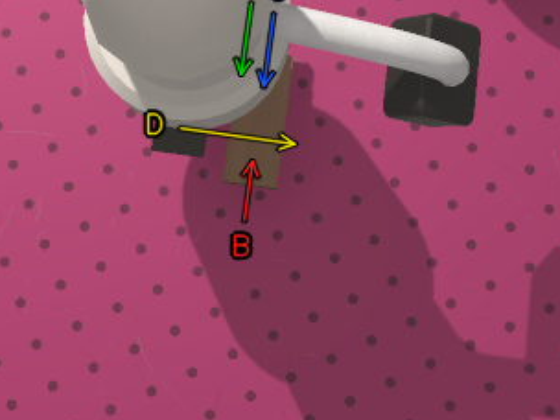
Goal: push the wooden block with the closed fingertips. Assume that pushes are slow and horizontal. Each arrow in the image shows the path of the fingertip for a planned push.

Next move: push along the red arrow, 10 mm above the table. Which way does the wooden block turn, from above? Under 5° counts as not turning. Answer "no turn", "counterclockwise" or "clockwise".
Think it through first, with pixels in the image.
The push goes from (244, 220) to (252, 161).
In the image, it goes mostly up.
The center of mass is at (258, 120).
The push's line passes through the center of mass.
Pushing up, through the center of mass, slides it with almost no turn.
Answer: no turn
